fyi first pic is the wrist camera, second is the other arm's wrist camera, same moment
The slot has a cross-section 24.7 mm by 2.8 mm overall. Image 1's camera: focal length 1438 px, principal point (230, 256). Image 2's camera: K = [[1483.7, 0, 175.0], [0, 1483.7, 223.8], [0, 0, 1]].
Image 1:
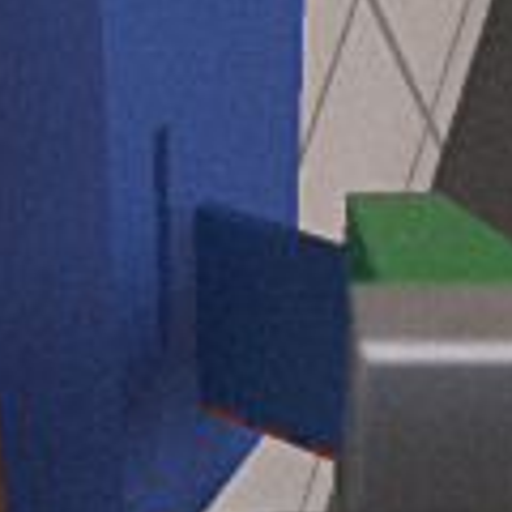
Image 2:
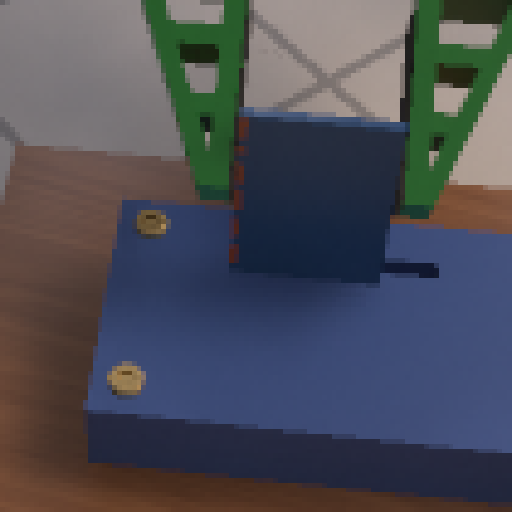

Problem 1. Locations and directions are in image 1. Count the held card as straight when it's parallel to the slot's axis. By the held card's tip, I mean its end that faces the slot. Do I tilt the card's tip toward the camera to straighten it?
Yes.

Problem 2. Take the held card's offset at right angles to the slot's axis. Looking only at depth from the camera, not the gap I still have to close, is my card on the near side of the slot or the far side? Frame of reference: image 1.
It's on the far side.

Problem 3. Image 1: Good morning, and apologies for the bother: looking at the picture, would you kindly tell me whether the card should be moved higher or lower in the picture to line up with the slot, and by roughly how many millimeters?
Higher, by 5 mm

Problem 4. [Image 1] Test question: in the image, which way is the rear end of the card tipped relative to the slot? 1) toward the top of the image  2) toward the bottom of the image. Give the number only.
2
